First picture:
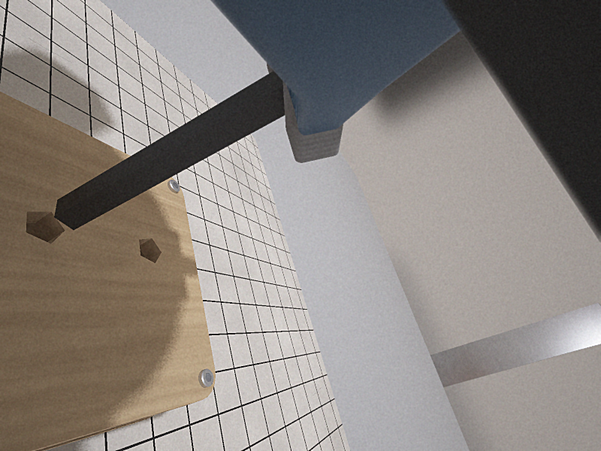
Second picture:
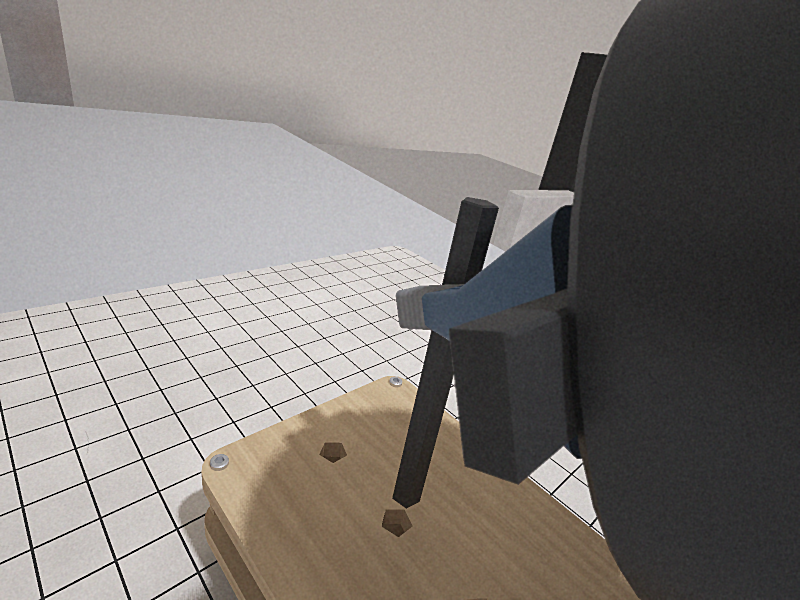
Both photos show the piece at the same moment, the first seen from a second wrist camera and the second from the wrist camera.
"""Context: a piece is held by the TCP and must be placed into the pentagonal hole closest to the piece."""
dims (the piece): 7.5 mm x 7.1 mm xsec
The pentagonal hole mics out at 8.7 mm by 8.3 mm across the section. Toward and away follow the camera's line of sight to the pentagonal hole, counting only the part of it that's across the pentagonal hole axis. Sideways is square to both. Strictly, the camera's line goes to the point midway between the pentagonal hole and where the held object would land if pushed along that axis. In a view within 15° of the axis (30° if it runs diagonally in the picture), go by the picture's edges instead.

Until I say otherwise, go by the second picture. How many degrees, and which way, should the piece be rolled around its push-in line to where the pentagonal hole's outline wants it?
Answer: 7° counterclockwise.

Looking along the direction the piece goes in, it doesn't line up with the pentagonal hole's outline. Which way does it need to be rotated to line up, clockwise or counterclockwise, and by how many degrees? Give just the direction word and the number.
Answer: counterclockwise 7

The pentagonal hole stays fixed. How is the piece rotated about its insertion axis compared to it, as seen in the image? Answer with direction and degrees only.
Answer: clockwise 7 degrees

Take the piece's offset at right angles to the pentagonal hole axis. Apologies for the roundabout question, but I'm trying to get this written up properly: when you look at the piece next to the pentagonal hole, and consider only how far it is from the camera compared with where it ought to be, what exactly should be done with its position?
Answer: Move it closer to the camera

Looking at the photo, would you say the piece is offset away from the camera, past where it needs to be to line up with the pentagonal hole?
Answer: Yes

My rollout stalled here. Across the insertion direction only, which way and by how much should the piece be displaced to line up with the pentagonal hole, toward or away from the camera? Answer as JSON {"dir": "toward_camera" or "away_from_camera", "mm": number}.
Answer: {"dir": "toward_camera", "mm": 1}

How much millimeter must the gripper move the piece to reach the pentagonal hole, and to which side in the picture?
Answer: 1 mm to the left

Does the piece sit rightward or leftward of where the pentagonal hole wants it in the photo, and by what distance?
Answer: Rightward, 1 mm

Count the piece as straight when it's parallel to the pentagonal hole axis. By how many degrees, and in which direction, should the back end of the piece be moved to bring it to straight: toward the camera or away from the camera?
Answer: 3°, toward the camera
